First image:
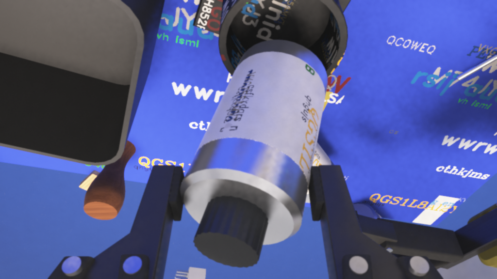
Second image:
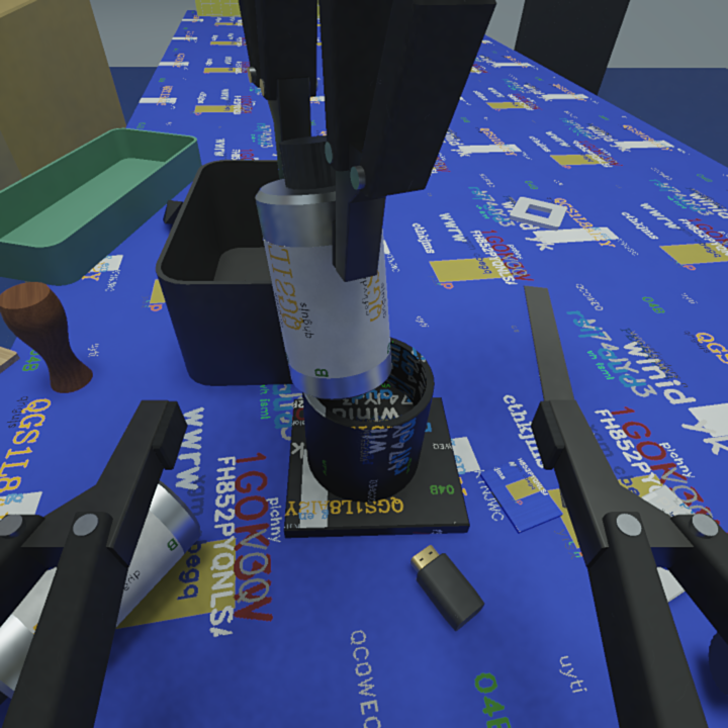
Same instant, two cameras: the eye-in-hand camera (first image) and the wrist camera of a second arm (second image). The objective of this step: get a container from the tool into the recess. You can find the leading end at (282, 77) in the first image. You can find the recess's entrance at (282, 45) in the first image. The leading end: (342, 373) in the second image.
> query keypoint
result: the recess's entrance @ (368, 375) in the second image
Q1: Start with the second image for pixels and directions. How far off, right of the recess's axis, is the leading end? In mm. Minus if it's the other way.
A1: -10.3

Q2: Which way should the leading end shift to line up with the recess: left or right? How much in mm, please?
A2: right, 10.3 mm

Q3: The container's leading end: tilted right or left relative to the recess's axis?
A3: right

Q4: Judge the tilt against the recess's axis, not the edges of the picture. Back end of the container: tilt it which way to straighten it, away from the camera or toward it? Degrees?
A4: Toward the camera, 13°

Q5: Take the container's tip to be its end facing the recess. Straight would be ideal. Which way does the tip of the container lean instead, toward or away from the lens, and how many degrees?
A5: Toward the lens, 13°

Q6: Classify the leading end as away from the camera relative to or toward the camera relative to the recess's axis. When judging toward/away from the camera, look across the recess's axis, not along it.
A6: toward

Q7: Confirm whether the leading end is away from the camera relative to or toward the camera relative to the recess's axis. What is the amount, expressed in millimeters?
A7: toward, 5.0 mm
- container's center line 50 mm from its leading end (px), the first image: (253, 165)
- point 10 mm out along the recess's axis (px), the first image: (284, 59)
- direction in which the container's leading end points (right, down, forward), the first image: [0.25, -0.70, 0.66]
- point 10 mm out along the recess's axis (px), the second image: (369, 357)
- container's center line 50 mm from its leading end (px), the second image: (325, 246)
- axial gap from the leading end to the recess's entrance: 6.0 mm
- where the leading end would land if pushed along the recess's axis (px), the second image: (341, 384)
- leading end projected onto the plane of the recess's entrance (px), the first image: (281, 68)
